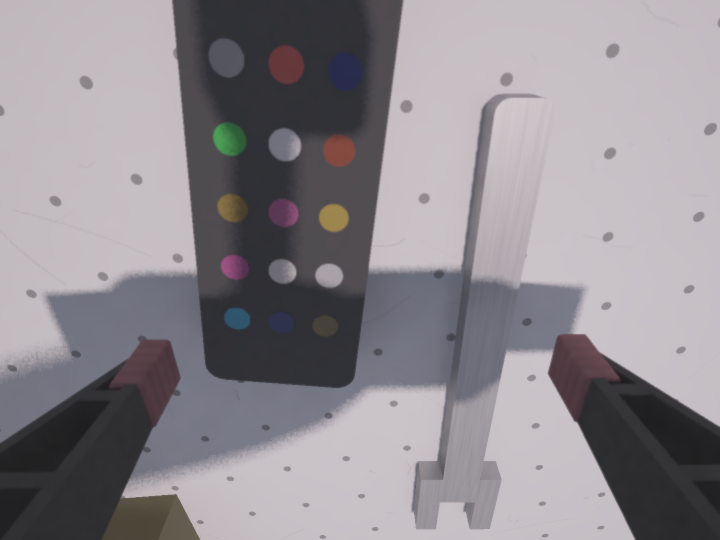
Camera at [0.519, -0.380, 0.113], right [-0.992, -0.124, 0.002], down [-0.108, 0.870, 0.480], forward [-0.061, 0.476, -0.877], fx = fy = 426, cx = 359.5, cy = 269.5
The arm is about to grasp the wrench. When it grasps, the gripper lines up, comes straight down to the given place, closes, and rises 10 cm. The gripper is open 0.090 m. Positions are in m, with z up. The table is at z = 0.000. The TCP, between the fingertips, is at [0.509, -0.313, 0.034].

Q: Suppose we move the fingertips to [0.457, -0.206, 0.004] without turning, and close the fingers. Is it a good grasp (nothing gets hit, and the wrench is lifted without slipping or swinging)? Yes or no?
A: Yes

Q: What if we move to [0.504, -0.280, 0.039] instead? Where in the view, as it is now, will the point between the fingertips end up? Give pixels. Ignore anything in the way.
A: [368, 468]
